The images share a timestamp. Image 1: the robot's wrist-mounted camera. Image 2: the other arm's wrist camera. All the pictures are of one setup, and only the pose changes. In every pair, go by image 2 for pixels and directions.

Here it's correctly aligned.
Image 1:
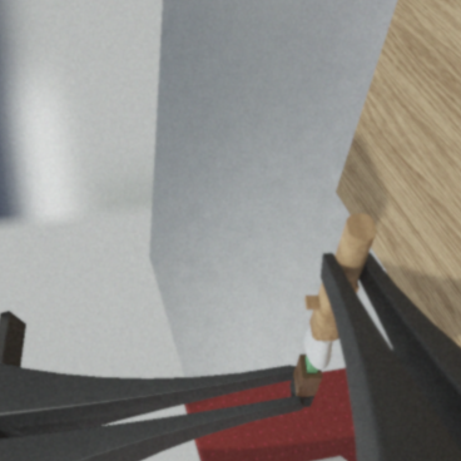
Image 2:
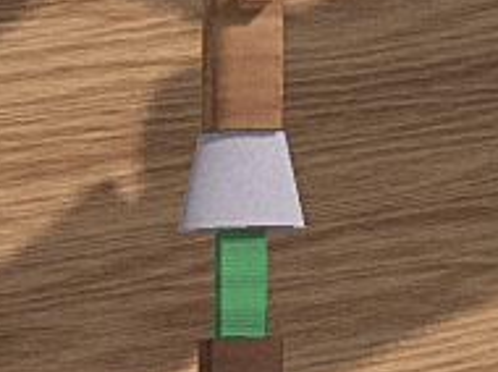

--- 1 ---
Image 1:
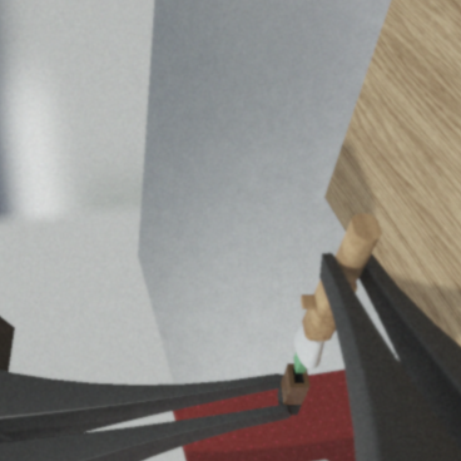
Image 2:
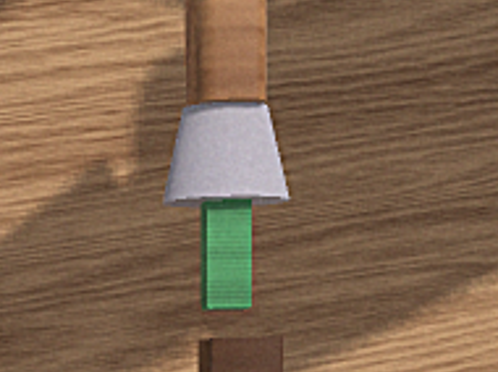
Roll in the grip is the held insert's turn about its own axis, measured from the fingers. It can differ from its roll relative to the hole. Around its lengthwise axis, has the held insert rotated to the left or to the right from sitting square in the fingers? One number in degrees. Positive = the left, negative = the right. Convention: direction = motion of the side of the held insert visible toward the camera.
-2
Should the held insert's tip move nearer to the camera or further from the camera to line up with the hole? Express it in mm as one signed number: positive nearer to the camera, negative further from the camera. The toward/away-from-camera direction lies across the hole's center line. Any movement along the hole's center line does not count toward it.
-0.7
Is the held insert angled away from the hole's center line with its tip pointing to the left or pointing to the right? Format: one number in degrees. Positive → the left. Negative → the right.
-1

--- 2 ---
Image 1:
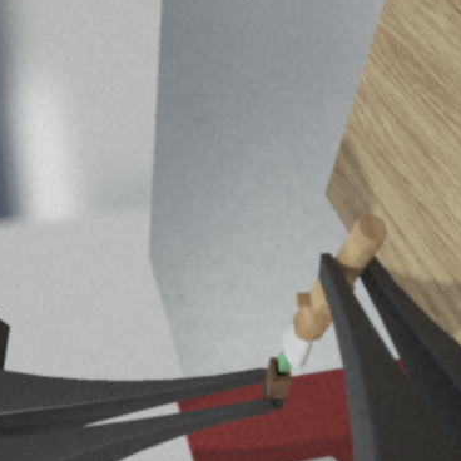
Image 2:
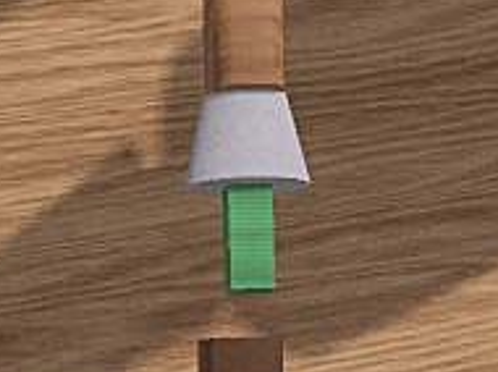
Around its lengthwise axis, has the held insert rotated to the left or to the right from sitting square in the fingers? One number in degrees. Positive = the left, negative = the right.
0
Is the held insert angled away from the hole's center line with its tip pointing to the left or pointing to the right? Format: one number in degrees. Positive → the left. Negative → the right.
-2
